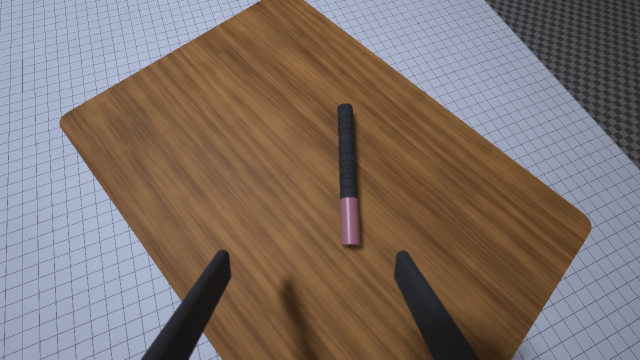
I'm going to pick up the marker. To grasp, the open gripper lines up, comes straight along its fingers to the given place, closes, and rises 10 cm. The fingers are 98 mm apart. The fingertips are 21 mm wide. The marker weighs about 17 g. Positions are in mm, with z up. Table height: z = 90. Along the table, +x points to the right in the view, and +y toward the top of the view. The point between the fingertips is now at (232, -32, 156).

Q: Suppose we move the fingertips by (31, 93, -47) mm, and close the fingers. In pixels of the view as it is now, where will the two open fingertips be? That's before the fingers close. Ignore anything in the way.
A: (294, 156) and (400, 157)

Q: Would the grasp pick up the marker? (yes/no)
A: no

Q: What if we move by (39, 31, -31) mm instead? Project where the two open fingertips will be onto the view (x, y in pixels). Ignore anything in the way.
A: (300, 221) and (426, 222)

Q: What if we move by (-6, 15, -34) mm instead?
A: (240, 242) and (369, 243)
